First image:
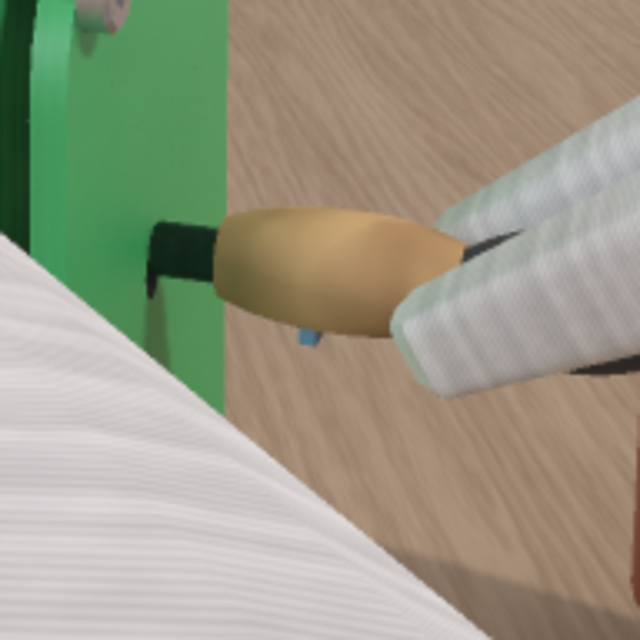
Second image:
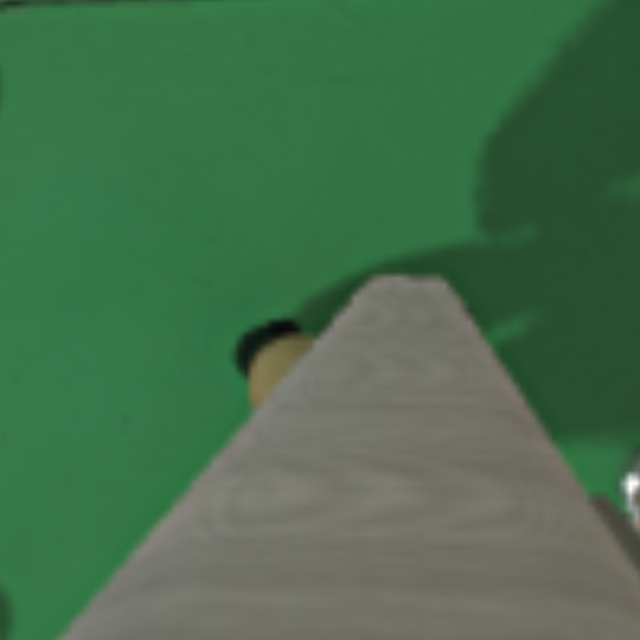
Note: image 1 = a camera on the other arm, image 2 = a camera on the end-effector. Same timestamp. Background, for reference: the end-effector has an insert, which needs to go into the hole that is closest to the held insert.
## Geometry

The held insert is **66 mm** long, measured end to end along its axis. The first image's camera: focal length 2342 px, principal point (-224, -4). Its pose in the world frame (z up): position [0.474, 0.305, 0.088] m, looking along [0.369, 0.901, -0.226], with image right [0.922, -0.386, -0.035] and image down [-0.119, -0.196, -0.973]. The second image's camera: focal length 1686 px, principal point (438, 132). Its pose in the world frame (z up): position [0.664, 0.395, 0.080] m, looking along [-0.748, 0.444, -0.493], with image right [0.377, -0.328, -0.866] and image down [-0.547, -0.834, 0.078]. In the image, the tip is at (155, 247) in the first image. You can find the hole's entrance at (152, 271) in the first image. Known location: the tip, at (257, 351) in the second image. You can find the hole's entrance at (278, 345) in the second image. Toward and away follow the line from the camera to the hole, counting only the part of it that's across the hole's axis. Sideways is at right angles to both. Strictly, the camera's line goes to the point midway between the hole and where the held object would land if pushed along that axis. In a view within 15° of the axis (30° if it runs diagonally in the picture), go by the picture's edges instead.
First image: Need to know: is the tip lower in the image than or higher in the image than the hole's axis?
higher
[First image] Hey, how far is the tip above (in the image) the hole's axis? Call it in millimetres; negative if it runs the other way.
2
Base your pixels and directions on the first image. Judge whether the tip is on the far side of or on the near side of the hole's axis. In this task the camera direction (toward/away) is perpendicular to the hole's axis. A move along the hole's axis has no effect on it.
near side
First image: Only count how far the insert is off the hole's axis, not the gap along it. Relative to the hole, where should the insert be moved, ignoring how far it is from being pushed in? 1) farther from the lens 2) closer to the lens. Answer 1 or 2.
1
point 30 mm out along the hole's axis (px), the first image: (598, 314)
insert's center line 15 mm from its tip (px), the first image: (369, 275)
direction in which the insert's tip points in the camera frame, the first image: [-0.91, -0.08, 0.41]
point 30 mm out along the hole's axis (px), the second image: (490, 501)
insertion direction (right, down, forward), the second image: [-0.50, -0.20, 0.84]
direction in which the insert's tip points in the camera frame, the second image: [-0.51, -0.24, 0.82]
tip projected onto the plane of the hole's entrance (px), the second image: (256, 350)
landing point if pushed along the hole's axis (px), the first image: (152, 247)
